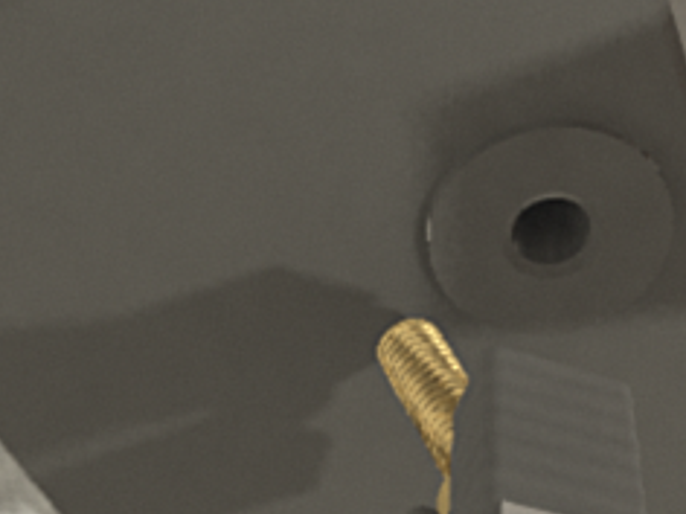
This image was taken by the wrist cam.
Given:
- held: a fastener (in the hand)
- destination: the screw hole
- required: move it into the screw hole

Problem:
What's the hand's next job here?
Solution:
Swing the fastener's back end 16 degrees to the left and 4 degrees nearer to the camera, pivoting on its leading end. Move the fastener 14.5 mm to the right and 7.2 mm nearer to the camera. Then push it straight in.
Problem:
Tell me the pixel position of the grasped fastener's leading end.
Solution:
(407,344)
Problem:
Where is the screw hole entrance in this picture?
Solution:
(552,237)
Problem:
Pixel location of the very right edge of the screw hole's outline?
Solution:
(592,229)
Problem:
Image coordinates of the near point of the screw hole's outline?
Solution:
(548,203)
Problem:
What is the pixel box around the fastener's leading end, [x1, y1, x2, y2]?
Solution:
[377, 318, 437, 369]
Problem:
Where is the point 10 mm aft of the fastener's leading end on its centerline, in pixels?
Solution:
(448,413)
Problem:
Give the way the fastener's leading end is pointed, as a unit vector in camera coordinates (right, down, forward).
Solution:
[-0.39, -0.56, 0.73]
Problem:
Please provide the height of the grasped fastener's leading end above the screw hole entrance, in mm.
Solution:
2.2 mm
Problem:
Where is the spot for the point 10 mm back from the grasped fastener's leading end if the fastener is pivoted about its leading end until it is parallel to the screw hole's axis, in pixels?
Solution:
(415,417)
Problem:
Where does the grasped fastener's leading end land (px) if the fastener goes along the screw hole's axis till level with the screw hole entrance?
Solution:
(406,329)
